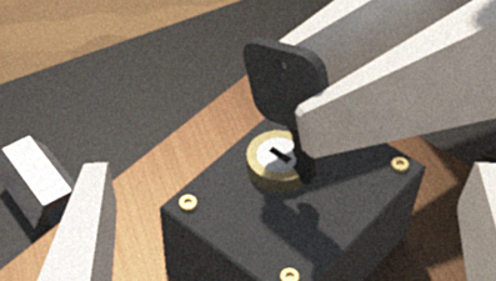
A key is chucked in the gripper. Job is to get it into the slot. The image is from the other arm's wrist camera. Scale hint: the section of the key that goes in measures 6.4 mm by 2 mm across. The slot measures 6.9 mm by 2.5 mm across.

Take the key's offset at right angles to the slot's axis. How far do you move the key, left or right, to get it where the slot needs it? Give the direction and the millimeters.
8 mm left
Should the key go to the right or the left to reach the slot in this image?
The left
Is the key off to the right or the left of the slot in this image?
The right
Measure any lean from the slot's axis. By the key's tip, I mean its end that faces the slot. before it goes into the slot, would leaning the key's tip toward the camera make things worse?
yes
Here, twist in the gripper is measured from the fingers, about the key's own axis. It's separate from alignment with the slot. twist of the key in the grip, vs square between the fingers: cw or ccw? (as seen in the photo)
ccw
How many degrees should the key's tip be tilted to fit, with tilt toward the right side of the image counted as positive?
-13.6°
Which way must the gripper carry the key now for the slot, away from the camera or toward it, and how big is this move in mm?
Away from the camera, 10 mm.
